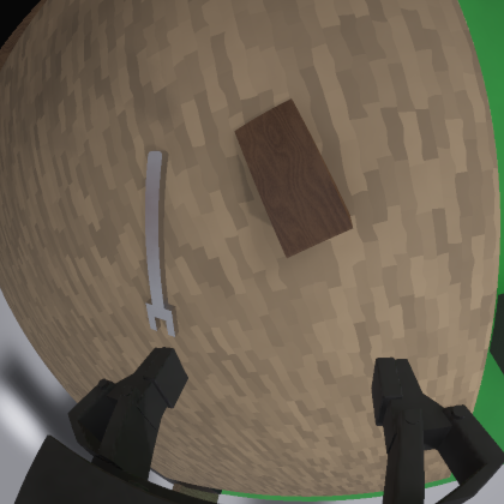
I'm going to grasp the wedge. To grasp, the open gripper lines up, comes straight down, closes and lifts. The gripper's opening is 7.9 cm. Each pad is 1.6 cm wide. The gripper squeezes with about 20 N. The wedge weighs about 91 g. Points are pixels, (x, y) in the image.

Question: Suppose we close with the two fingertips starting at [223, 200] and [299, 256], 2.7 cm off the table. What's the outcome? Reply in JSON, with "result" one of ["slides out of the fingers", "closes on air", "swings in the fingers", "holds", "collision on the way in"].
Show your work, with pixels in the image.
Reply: Way in: clear.
The fingers overlap it by 1.7 cm from their tips.
They meet a corner or a slope.
That's too steep for friction to hold.
Answer: {"result": "slides out of the fingers"}
